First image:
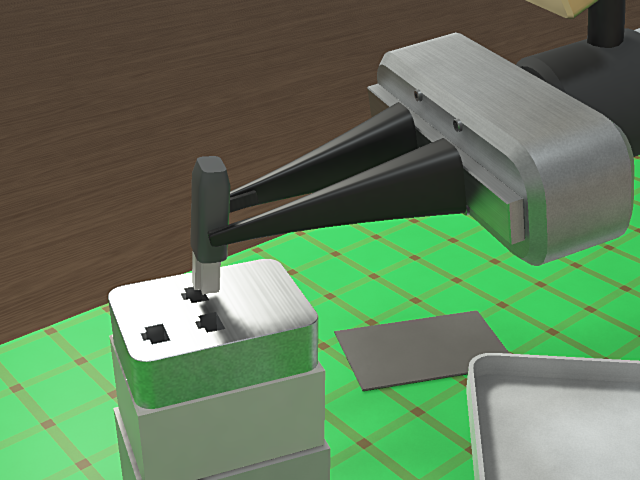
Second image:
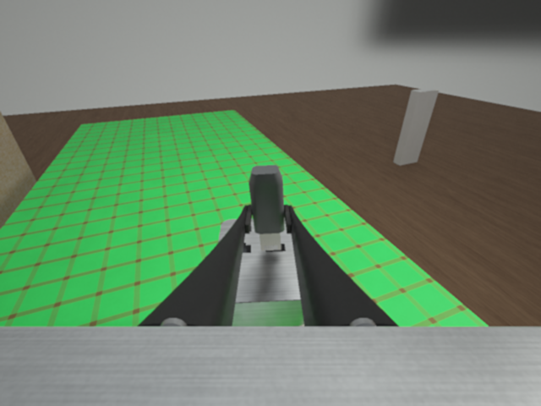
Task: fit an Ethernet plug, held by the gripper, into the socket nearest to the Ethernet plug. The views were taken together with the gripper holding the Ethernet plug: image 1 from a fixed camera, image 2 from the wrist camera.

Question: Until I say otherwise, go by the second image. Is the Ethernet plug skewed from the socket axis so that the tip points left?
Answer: No
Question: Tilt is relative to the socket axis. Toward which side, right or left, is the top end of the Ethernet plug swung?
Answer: left
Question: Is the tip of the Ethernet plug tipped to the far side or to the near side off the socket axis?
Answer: Far side
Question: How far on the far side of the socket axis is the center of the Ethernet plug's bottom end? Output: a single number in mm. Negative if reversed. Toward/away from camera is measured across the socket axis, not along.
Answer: -4.1
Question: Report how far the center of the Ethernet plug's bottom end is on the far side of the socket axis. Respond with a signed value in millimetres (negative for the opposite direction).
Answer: -4.1
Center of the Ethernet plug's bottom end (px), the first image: (207, 285)
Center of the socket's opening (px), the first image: (196, 294)
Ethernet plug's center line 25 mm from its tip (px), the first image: (209, 228)
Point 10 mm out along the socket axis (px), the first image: (194, 271)
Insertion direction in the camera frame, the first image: [-0.01, 0.88, 0.48]
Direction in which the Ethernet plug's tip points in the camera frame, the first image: [-0.09, 0.86, 0.51]
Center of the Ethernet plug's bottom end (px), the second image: (271, 246)
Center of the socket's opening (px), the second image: (275, 247)
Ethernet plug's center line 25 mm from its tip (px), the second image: (268, 213)
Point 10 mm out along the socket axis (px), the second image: (275, 234)
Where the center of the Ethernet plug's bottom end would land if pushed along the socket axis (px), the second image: (271, 252)
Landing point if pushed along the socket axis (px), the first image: (208, 295)
